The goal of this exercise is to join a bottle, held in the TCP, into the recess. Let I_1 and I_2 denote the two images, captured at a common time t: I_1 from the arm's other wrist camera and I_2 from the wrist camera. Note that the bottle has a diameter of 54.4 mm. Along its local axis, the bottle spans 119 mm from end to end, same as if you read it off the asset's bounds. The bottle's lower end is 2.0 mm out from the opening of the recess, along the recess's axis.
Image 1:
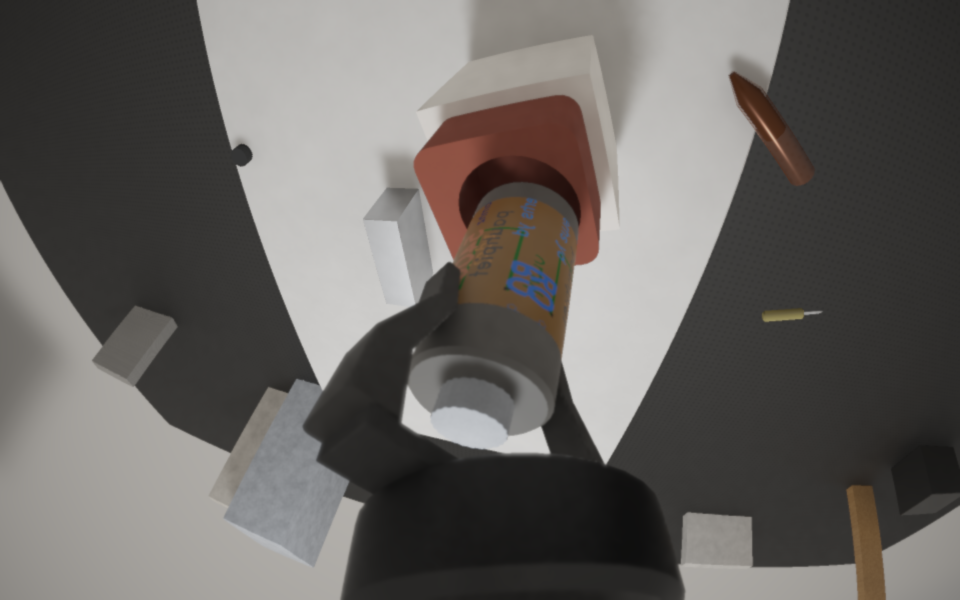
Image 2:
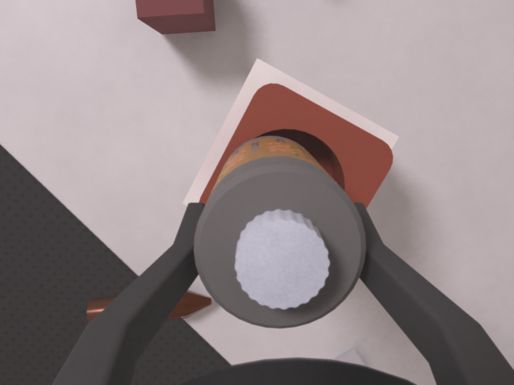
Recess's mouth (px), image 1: [518, 211]
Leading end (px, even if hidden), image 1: [526, 226]
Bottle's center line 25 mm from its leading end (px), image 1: [518, 255]
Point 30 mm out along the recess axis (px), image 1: [507, 246]
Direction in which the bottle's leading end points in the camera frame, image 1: [0.23, -0.69, 0.69]
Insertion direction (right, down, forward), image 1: [0.23, -0.69, 0.69]
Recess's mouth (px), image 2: [285, 188]
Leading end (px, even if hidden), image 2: [270, 186]
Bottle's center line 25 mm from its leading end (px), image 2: [271, 195]
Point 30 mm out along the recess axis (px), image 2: [289, 200]
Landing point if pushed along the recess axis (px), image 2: [270, 185]
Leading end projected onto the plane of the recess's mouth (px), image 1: [527, 224]
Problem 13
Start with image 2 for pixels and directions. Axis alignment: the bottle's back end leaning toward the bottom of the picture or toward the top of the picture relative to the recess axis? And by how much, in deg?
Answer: 0°
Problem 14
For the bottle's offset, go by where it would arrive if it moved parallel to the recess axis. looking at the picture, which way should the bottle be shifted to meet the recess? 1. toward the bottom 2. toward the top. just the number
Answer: 1
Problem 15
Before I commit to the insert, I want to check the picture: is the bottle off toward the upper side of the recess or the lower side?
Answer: It's off toward the upper side in the picture.
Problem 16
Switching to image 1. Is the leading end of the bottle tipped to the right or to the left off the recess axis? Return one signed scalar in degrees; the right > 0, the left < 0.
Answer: 0
